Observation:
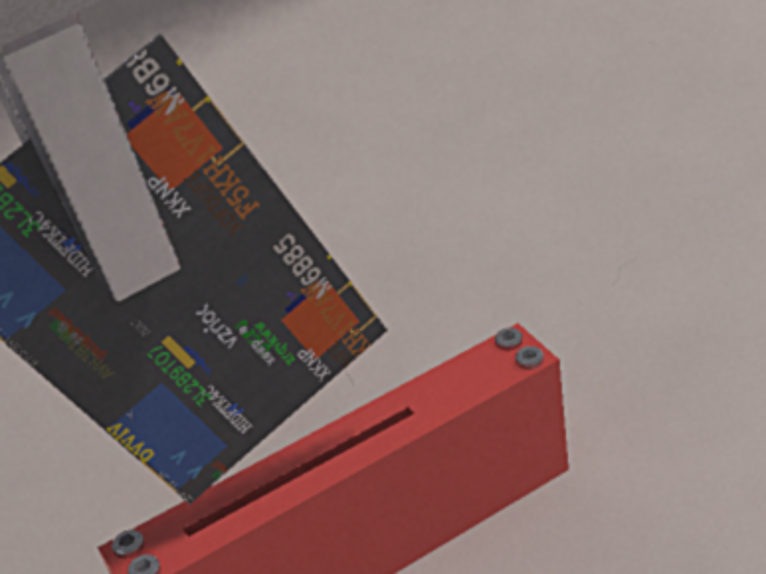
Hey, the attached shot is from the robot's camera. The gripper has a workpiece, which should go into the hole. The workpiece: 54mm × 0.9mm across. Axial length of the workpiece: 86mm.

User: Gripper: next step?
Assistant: Tilt the workpiece's rear end 19° right and 5° away from the camera, pivoting on its tip. Move the workpiece 1.1 mm away from the camera. Then slide it straight in.
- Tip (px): (290, 415)
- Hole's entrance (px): (302, 468)
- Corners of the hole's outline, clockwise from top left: (182, 528), (408, 406), (414, 413), (188, 536)
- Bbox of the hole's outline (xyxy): [182, 406, 414, 536]
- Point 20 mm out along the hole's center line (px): (284, 403)
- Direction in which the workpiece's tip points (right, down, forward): [0.36, 0.58, 0.73]
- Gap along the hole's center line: 17.4 mm
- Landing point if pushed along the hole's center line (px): (305, 471)
